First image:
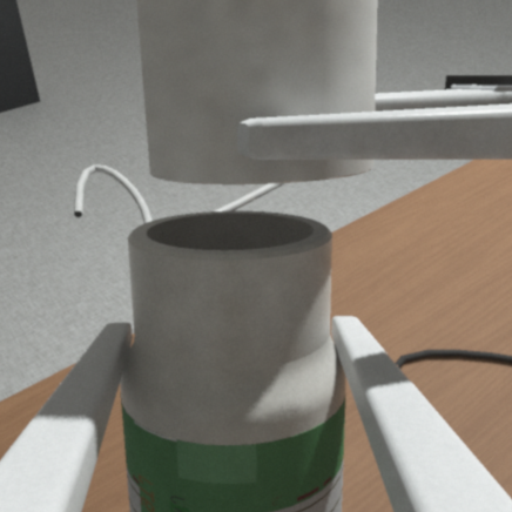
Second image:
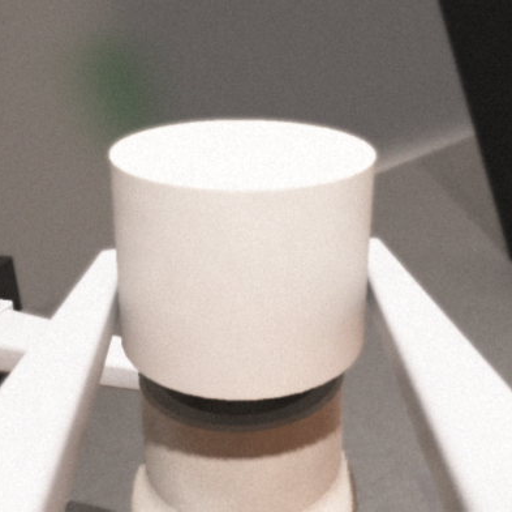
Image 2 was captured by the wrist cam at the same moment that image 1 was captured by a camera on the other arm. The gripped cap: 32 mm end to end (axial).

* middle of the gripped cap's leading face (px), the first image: (261,169)
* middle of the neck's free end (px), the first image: (230,229)
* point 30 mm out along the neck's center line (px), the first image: (226,59)
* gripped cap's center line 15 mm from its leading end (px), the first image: (258,84)
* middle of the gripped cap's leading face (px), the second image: (243,330)
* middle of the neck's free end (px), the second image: (241,362)
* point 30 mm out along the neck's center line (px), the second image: (238,210)
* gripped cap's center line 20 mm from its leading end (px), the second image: (243,220)
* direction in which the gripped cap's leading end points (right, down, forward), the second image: [-0.01, 0.95, 0.32]
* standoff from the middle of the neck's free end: 11 mm
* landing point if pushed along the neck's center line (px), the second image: (244,383)
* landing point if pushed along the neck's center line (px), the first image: (261,225)
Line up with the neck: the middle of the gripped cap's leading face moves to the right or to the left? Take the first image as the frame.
left
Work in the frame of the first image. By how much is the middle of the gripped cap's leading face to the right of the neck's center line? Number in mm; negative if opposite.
6
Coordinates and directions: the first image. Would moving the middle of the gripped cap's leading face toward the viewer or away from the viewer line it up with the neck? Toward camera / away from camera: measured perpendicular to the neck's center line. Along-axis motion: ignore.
toward
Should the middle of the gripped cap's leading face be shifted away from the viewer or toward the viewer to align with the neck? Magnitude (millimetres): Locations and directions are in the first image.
3 mm toward
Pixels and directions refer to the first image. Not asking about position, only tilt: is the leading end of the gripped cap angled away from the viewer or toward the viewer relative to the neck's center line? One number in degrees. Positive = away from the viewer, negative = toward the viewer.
-1
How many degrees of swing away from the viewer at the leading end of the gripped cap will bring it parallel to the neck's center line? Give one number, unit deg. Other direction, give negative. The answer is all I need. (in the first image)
1
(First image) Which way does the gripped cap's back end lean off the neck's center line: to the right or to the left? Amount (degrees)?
1° left
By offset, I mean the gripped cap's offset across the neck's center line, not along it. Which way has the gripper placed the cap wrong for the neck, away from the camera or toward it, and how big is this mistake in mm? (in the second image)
Toward the camera, 7 mm.
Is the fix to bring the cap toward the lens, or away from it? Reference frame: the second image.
Away from the lens, 7 mm.
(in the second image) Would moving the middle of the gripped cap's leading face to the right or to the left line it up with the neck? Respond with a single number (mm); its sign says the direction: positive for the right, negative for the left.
0
